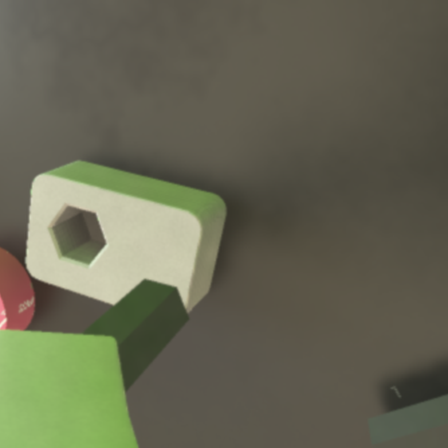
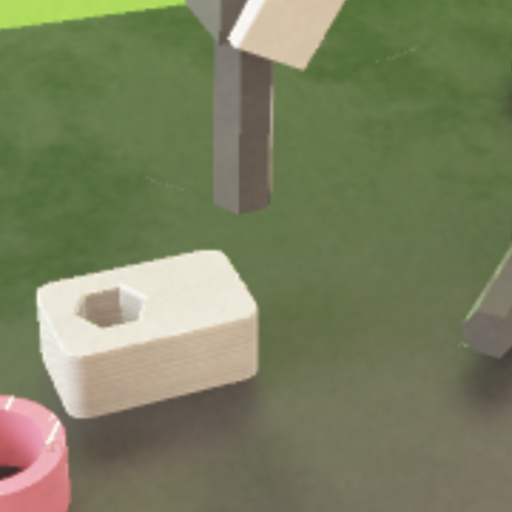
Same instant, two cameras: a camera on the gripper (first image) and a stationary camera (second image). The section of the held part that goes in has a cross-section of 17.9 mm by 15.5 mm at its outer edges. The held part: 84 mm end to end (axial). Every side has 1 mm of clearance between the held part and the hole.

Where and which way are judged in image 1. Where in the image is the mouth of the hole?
(77, 236)

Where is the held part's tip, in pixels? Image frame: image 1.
(157, 309)

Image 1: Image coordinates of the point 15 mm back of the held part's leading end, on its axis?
(134, 332)

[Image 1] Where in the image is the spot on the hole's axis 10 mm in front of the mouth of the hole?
(61, 244)

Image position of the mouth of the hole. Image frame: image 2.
(110, 305)

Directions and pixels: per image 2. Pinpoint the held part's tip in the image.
(242, 197)

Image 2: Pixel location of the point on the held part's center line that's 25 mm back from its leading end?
(243, 123)

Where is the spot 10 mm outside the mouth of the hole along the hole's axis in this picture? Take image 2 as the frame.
(109, 277)

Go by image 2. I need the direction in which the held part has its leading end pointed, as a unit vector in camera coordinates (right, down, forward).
[-0.10, 0.81, 0.58]

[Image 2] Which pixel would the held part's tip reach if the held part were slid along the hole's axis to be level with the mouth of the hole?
(242, 278)

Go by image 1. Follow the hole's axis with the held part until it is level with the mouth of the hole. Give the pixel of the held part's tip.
(194, 274)

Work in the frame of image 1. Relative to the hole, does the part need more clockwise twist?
Yes.

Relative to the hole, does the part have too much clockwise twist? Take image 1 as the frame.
No.

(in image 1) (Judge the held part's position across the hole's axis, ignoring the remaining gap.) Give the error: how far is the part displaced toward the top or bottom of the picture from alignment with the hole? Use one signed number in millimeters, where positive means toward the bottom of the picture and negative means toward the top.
+5.7 mm

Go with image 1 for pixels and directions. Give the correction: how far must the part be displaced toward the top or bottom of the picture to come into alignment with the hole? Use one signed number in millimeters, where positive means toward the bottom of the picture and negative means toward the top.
-5.7 mm

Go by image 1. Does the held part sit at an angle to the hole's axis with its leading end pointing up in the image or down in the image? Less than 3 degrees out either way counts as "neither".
neither

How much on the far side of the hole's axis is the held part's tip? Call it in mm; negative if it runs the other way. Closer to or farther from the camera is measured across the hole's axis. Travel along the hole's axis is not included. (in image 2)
10.9

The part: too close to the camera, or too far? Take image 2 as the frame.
Too far

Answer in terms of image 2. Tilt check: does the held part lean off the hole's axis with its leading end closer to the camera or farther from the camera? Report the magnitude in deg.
1 degree farther

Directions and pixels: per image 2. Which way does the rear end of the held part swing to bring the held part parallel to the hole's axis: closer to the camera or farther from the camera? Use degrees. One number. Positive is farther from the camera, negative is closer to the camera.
1
